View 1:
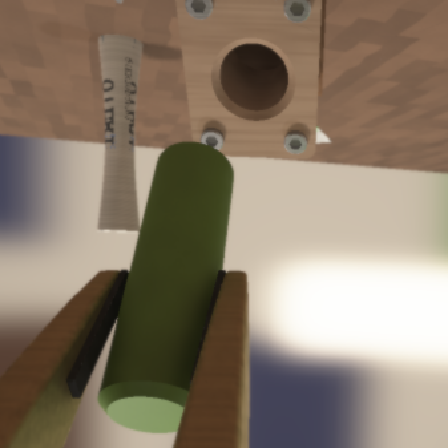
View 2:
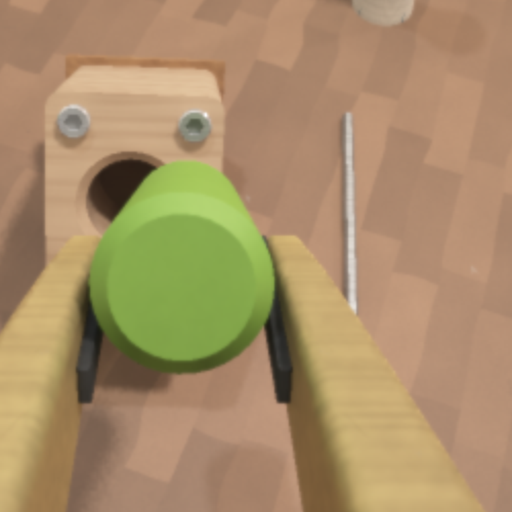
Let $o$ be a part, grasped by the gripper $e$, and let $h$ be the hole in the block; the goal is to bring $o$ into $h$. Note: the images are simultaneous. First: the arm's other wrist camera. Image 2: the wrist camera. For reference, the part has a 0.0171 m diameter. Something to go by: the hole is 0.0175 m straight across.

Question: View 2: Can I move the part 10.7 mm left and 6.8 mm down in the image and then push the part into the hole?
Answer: No. Swing the part's rear end 9° down in the image, pivoting on its tip. Then make that move, and push it straight in.
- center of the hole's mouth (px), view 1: [253, 81]
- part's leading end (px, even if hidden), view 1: [196, 167]
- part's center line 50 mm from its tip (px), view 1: [160, 361]
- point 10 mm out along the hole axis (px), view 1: [249, 98]
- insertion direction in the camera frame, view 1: [0.02, -0.69, 0.72]
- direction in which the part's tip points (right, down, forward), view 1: [0.01, -0.80, 0.60]
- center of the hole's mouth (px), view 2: [130, 205]
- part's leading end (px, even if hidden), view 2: [186, 213]
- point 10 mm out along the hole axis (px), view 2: [127, 220]
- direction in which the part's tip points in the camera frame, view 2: [0.01, -0.10, 0.99]
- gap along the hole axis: 29.8 mm
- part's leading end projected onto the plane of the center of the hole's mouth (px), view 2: [186, 171]
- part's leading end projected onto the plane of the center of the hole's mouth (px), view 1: [214, 107]

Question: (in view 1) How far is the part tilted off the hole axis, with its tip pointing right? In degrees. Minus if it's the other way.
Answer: -4

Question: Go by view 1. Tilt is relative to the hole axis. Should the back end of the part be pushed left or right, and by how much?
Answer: Left, 4°

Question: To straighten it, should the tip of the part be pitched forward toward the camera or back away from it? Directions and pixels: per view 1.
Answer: The tip should be pitched back away from the camera.

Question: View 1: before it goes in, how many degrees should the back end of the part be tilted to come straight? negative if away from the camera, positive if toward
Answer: +9°
